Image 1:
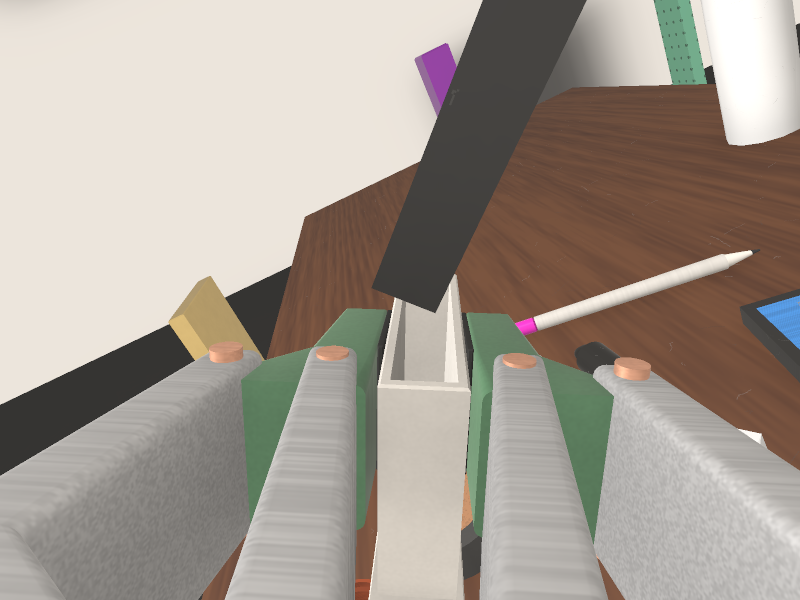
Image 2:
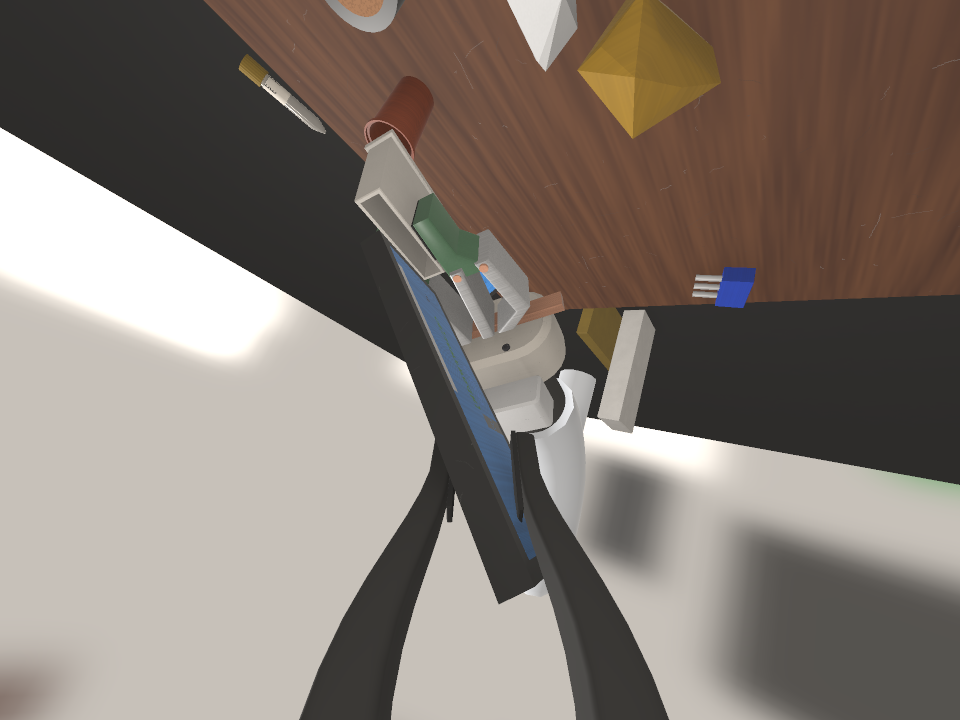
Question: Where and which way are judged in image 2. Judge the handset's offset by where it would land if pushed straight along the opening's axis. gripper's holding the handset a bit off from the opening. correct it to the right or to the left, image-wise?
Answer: to the left
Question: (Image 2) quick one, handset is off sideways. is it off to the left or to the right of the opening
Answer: to the right
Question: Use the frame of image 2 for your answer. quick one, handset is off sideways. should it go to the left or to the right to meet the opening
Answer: to the left
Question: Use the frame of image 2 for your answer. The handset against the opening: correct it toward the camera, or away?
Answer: toward the camera
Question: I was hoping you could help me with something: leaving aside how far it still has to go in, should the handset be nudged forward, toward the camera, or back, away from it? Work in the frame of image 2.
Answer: forward
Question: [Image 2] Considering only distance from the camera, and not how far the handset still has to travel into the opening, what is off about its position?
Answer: It is too far from the camera
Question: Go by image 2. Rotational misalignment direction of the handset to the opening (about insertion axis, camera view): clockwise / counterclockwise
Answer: clockwise
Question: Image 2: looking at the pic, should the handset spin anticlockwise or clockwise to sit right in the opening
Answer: anticlockwise
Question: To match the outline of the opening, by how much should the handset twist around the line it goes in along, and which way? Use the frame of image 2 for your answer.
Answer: Anticlockwise, 4°.
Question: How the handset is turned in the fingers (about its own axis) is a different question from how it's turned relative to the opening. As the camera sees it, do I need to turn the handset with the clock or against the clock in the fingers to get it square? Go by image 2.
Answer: with
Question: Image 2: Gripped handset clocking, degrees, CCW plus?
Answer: +23°
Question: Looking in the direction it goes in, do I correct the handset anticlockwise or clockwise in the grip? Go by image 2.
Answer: clockwise
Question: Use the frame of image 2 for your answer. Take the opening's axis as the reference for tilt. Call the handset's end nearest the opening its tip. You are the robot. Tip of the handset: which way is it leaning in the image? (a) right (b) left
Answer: b
